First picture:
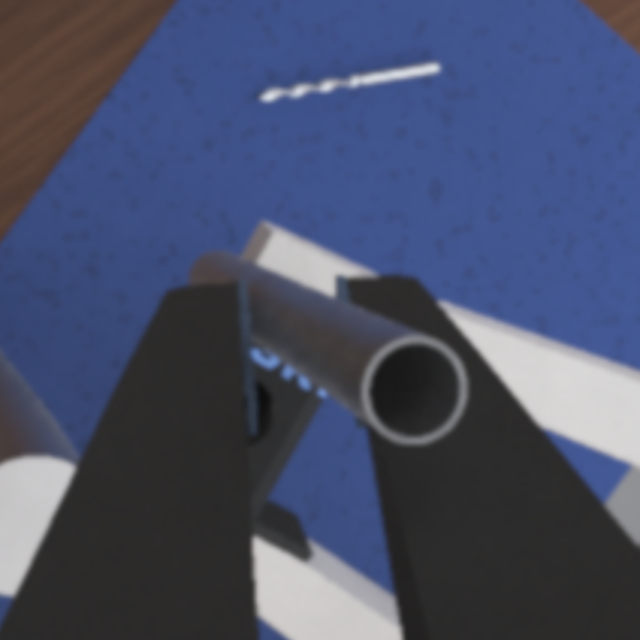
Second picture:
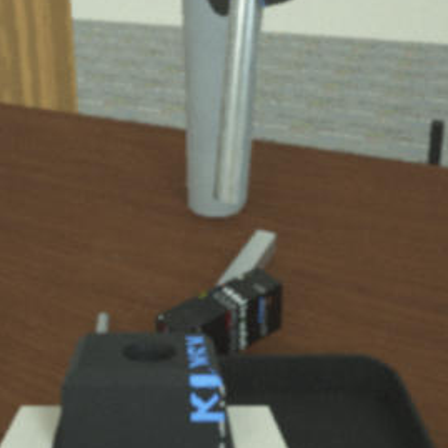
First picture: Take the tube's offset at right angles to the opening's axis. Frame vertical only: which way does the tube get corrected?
Toward the bottom

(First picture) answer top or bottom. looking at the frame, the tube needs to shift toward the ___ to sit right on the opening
bottom

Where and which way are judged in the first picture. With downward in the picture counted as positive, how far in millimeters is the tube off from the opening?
-22.3 mm

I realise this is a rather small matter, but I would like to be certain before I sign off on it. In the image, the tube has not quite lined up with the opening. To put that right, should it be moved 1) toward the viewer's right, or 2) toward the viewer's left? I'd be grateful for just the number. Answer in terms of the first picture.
1

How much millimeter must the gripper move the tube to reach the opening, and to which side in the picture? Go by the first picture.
2.7 mm to the right

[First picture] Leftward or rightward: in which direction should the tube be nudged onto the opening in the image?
Rightward

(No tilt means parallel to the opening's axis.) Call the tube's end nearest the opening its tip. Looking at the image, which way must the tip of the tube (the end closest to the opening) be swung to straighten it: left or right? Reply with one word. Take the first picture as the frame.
right

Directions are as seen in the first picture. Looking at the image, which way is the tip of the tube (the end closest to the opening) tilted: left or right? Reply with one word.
left

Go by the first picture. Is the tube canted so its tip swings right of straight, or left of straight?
Left
